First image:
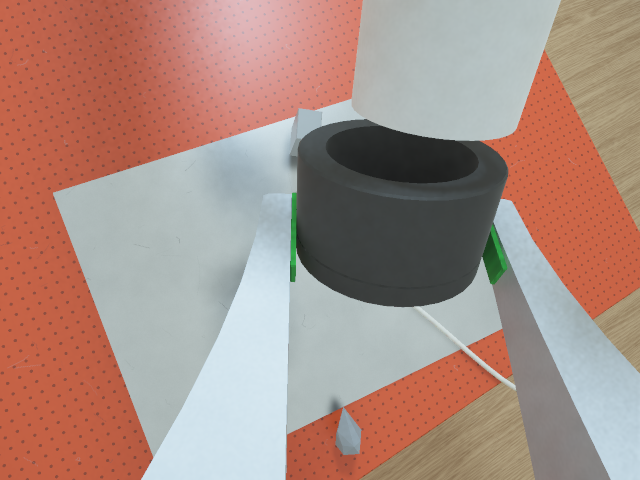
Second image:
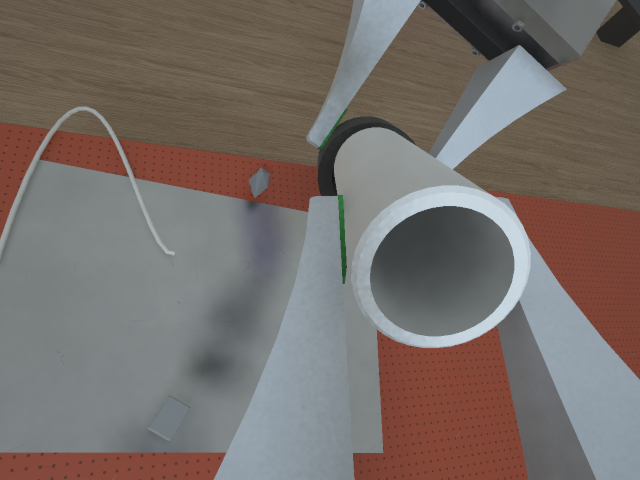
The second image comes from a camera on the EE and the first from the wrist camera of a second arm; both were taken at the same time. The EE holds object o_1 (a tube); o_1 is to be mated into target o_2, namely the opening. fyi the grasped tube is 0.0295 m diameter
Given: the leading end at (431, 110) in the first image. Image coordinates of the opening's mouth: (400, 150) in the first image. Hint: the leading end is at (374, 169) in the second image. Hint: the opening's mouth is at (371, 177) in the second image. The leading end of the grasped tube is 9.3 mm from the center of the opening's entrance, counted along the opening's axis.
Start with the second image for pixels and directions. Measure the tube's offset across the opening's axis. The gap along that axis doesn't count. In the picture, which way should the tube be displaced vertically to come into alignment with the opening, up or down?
Down
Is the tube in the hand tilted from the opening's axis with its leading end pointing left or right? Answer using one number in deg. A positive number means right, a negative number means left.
1
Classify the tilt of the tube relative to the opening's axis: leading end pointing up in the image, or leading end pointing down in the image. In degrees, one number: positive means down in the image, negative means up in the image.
1
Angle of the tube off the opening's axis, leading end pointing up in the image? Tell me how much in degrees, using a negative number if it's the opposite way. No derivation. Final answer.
-1
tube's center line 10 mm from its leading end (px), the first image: (444, 51)
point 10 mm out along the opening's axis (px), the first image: (408, 100)
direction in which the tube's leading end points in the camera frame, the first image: [-0.07, 0.83, 0.56]
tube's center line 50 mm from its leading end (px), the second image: (398, 207)
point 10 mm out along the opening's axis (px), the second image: (374, 184)
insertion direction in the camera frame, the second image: [-0.01, -0.38, 0.93]
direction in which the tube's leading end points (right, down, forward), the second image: [0.00, -0.35, 0.94]
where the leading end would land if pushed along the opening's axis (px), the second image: (371, 163)
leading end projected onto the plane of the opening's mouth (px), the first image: (422, 159)
